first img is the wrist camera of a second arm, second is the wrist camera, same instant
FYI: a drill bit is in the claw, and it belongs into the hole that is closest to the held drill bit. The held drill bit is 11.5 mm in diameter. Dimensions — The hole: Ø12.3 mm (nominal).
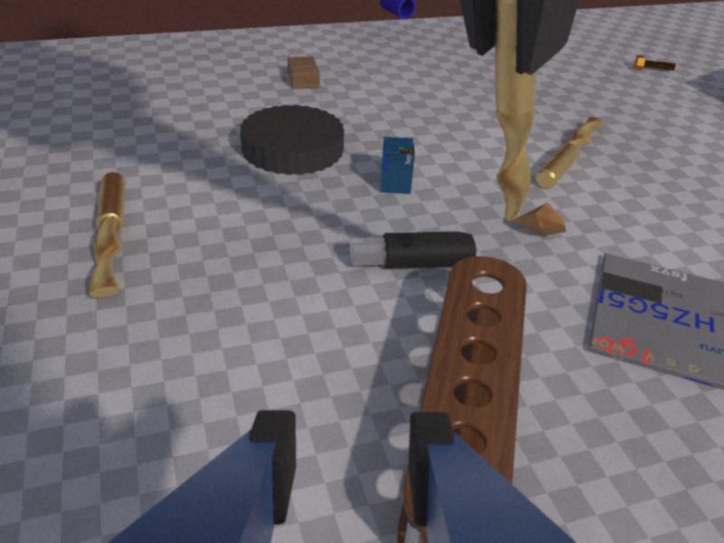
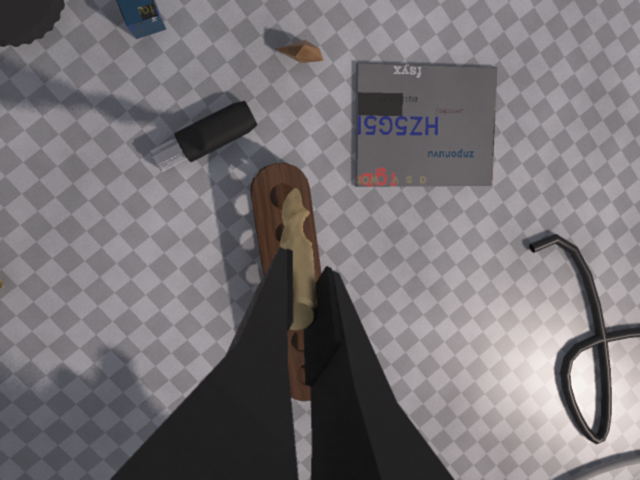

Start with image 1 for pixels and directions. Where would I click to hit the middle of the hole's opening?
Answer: (488, 281)
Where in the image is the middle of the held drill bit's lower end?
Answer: (512, 208)
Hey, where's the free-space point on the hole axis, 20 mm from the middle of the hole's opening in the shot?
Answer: (496, 240)
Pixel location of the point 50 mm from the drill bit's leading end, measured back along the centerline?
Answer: (514, 99)
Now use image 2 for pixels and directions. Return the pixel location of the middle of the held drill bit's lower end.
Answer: (295, 200)
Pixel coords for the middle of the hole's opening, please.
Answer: (281, 196)
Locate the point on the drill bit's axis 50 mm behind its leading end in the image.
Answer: (296, 254)
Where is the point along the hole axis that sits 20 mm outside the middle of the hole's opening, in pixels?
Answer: (285, 198)
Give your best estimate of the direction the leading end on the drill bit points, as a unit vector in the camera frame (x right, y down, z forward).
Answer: [-0.05, -0.45, 0.89]
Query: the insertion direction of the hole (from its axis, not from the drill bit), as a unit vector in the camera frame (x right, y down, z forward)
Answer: [-0.16, -0.13, 0.98]
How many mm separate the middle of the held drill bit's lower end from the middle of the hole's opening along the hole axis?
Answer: 35 mm
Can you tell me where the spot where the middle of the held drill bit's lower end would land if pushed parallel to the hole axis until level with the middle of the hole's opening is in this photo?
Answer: (287, 196)
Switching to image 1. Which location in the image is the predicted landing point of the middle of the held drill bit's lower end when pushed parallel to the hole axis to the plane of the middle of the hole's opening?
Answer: (495, 284)
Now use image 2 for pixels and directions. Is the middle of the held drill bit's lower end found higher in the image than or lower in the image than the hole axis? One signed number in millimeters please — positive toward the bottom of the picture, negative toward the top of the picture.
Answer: 0
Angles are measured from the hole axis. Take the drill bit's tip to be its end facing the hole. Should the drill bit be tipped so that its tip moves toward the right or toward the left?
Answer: Its tip should move toward the left.
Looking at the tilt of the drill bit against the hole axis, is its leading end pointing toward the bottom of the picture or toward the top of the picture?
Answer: up
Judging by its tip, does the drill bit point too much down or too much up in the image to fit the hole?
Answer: up
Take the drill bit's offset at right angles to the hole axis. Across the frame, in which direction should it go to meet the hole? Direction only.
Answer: left
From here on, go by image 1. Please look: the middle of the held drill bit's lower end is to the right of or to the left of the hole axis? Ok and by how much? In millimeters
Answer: right, 3 mm
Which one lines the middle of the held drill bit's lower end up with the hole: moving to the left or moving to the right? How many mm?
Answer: left, 3 mm
